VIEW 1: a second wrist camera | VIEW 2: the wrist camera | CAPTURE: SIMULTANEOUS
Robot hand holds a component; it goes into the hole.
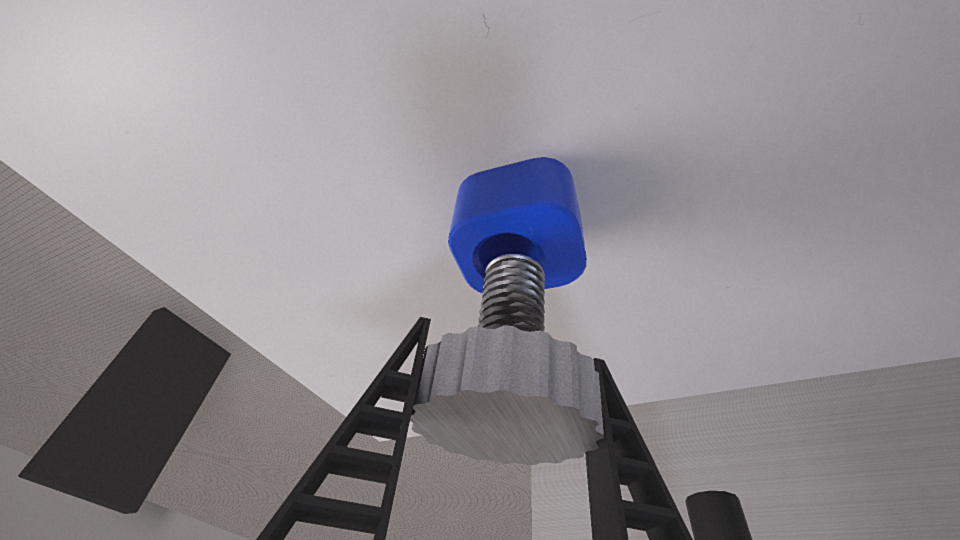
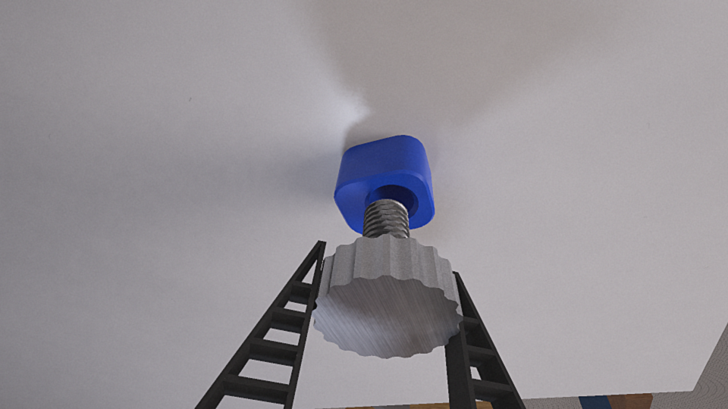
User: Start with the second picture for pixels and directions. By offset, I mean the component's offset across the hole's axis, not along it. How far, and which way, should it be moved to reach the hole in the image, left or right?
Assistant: 2.3 mm right
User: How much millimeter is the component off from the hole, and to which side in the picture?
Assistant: 2.3 mm to the left
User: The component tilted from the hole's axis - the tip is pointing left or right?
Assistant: left
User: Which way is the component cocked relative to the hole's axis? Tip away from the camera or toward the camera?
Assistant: away
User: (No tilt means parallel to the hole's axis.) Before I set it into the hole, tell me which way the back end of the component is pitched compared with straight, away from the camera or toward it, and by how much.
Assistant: Toward the camera by 4.9°
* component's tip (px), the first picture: (514, 272)
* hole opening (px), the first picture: (508, 260)
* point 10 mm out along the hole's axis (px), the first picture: (507, 281)
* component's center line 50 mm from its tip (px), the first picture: (504, 422)
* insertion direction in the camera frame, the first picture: [0.08, -0.69, 0.71]
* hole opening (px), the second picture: (391, 204)
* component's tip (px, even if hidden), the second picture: (385, 214)
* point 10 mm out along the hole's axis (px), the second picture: (390, 220)
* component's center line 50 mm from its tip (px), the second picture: (385, 315)
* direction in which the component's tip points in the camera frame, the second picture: [0.05, -0.63, 0.77]
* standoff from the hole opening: 6.2 mm
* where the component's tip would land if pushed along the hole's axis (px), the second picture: (386, 205)
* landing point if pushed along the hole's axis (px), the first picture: (515, 259)
